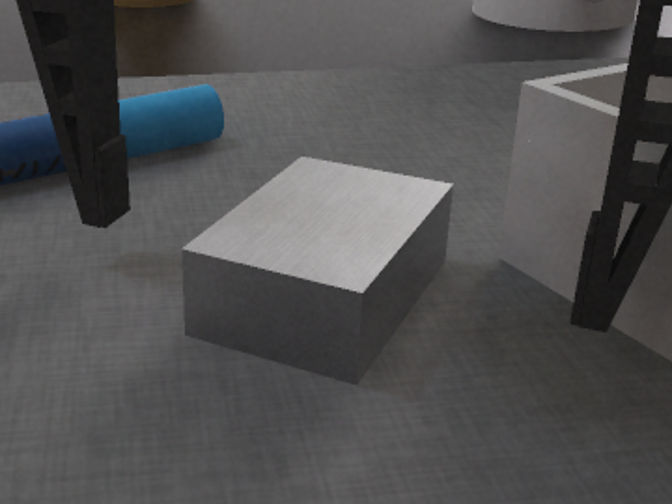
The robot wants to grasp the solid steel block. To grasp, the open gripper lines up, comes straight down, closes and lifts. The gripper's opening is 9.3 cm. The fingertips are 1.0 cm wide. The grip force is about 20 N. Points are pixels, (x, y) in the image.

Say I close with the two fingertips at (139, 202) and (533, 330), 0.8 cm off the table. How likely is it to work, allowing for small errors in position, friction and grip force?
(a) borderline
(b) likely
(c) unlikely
b
